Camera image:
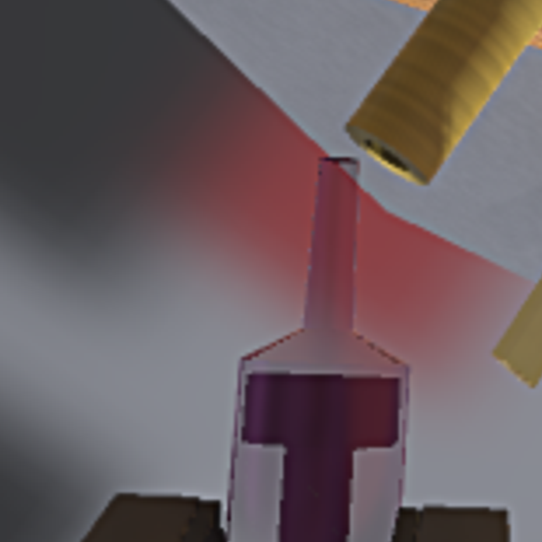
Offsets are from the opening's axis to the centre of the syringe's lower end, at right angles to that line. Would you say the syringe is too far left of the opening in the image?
Yes

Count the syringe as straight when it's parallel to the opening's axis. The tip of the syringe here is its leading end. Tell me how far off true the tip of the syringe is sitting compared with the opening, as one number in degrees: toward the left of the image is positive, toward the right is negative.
32°
